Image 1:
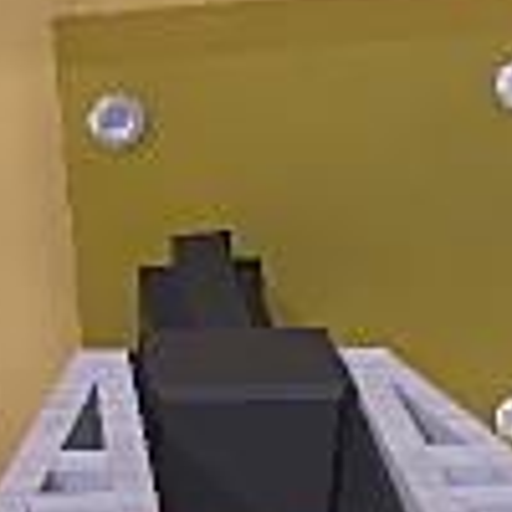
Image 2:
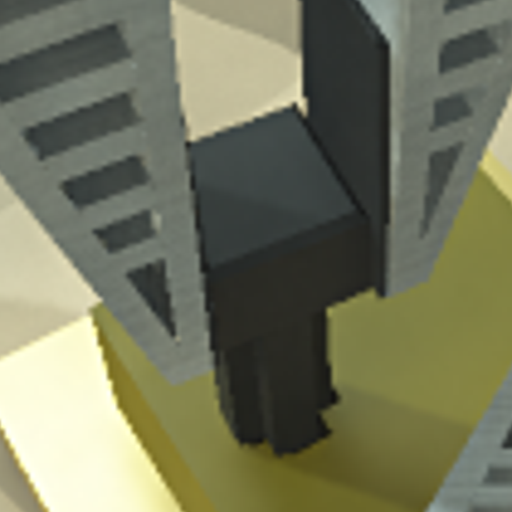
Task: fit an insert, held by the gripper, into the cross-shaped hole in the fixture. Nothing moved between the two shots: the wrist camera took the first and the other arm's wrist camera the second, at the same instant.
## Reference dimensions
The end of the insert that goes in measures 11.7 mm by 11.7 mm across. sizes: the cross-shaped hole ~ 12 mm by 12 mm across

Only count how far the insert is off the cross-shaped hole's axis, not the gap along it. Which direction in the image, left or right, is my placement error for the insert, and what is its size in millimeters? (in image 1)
Left, 1.2 mm

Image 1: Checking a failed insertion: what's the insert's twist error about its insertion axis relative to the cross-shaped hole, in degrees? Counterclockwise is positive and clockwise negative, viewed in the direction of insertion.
-6°
